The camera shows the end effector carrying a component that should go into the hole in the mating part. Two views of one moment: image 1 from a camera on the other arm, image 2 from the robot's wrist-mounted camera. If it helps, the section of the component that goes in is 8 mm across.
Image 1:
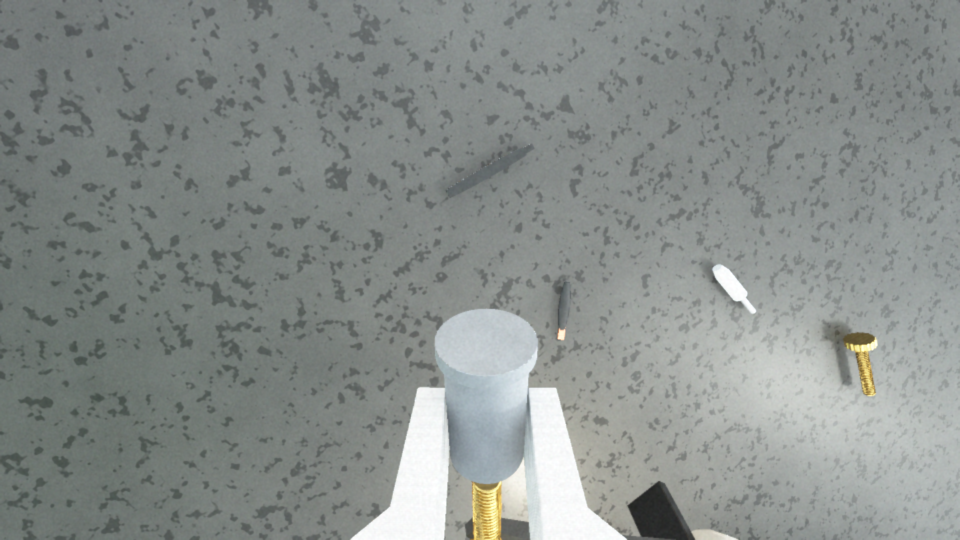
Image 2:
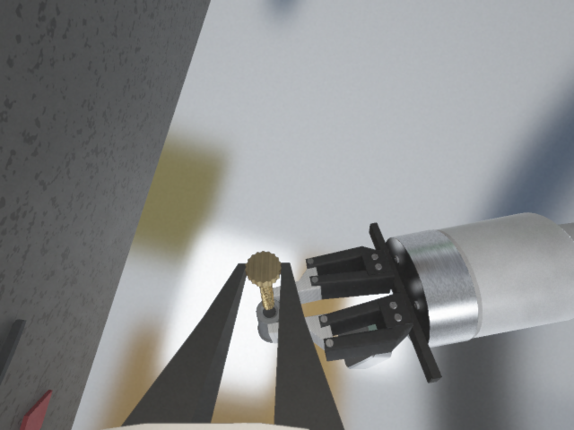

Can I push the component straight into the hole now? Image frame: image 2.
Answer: Yes. It's lined up and straight, so push it straight in.
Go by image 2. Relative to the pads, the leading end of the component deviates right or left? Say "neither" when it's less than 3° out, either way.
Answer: neither
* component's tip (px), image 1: (486, 477)
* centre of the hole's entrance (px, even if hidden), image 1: (486, 450)
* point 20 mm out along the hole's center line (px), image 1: (487, 498)
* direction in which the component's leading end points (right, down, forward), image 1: [-0.01, -0.86, -0.51]
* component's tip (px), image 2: (268, 304)
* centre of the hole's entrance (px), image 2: (269, 310)
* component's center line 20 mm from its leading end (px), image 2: (266, 290)
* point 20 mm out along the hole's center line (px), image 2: (267, 298)
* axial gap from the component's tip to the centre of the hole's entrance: 11 mm
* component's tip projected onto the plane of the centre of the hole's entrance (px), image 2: (269, 310)
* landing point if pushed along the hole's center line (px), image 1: (486, 450)
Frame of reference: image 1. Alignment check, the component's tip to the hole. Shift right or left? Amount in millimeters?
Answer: 0 mm
